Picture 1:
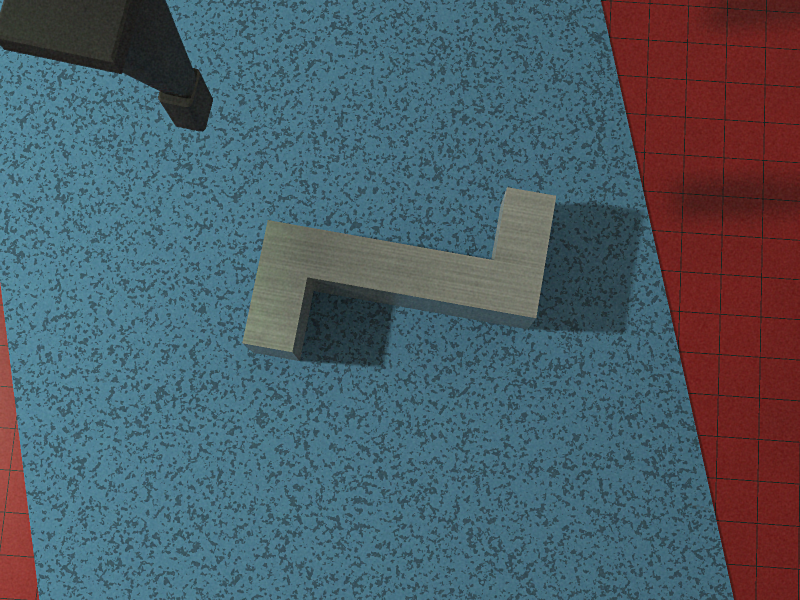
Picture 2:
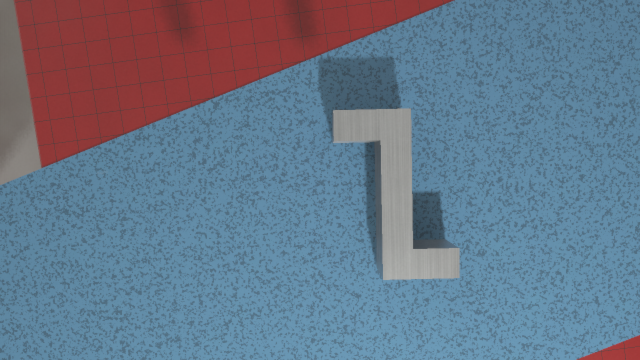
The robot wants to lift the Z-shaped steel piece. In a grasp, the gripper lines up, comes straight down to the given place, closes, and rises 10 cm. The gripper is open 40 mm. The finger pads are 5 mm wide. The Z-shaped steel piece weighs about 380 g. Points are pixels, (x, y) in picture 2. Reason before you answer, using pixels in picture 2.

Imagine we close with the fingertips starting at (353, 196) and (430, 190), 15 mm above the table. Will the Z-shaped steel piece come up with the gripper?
Way in: clear.
The fingers overlap it by 9 mm from their tips.
Width at the pads: 14 mm
Once gripped, the pads press on it head-on.
Weight: about 380 g
Center of mass: (392, 193), 0 mm horizontally from the middle of where it's gripped
The pads can hold that.
Answer: Yes
